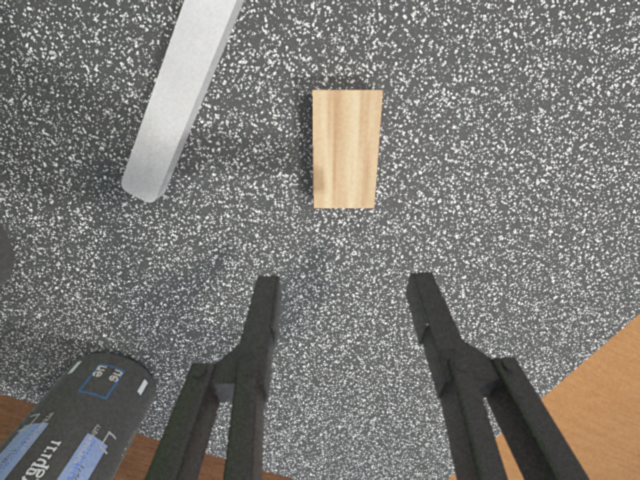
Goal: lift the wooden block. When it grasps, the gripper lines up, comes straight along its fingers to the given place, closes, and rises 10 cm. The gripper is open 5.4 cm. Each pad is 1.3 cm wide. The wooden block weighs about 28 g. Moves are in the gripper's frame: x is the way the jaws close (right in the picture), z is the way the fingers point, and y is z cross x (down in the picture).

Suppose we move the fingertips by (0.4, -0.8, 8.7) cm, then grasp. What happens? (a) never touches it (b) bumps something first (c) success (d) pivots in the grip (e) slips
c

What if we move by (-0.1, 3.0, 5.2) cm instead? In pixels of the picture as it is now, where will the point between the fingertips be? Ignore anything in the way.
(335, 253)

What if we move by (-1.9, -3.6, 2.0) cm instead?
(297, 187)

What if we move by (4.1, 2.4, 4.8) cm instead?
(408, 249)

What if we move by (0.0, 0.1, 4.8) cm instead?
(338, 219)
